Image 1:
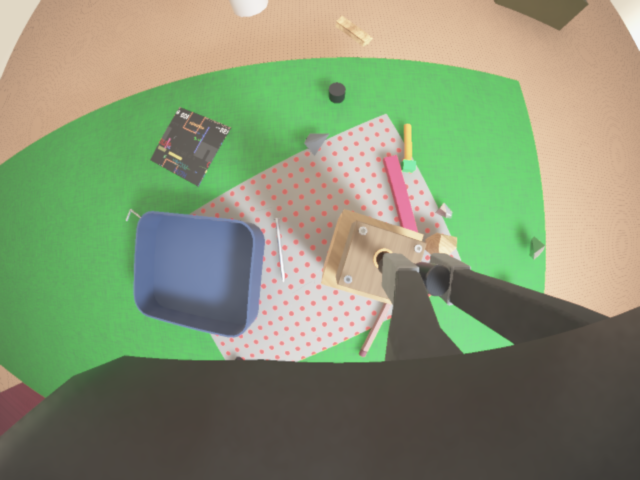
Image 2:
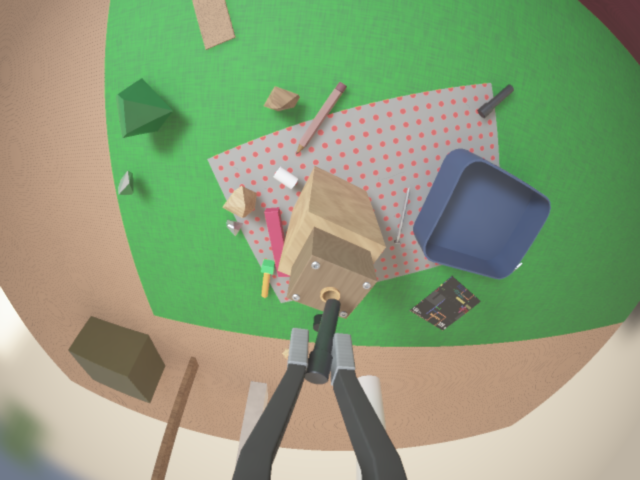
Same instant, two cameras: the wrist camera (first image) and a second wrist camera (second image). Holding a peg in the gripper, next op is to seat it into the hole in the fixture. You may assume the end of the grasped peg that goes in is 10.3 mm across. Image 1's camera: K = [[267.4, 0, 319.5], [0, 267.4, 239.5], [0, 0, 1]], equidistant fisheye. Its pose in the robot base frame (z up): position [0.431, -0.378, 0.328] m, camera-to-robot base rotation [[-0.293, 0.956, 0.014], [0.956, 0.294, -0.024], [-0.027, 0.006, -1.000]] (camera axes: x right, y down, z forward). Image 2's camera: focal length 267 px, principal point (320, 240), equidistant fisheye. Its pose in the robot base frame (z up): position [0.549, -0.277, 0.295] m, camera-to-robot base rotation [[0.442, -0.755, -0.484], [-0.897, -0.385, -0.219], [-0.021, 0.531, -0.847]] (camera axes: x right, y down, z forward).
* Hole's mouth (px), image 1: (384, 259)
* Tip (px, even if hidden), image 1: (384, 266)
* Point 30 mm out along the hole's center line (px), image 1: (396, 263)
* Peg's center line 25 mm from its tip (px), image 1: (402, 271)
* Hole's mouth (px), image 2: (330, 296)
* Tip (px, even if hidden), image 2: (333, 302)
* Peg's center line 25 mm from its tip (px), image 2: (327, 330)
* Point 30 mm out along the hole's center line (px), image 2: (330, 329)
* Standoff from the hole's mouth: 9.2 mm
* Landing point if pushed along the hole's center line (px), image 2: (333, 293)
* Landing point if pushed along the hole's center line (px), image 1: (381, 264)

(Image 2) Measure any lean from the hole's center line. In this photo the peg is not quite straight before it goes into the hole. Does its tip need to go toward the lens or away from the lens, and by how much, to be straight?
Toward the lens, 2°

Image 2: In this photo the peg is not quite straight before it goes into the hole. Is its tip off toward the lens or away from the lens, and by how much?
Away from the lens, 2°

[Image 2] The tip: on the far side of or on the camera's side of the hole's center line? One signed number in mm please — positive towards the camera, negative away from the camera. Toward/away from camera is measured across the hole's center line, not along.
+2.8

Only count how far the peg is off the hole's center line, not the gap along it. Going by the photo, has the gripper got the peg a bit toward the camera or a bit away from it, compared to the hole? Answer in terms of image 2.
A bit toward the camera, 2.8 mm.
